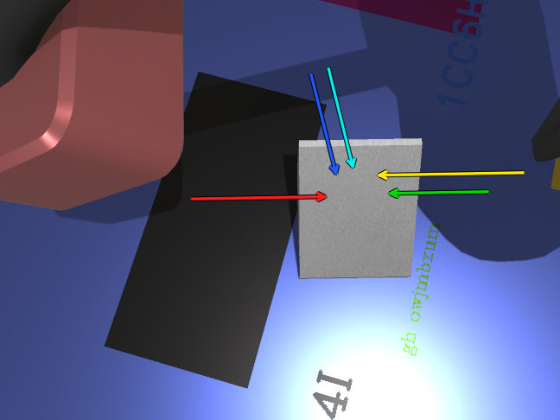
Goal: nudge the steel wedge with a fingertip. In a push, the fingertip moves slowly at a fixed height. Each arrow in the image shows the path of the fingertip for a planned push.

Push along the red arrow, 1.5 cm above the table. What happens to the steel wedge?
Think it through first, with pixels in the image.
The push goes from (192, 198) to (324, 196).
In the image, it goes mostly right.
The center of mass is at (354, 199).
The push's line passes through the center of mass.
Pushing right, through the center of mass, slides it with almost no turn.
Answer: It slides along with almost no turn.
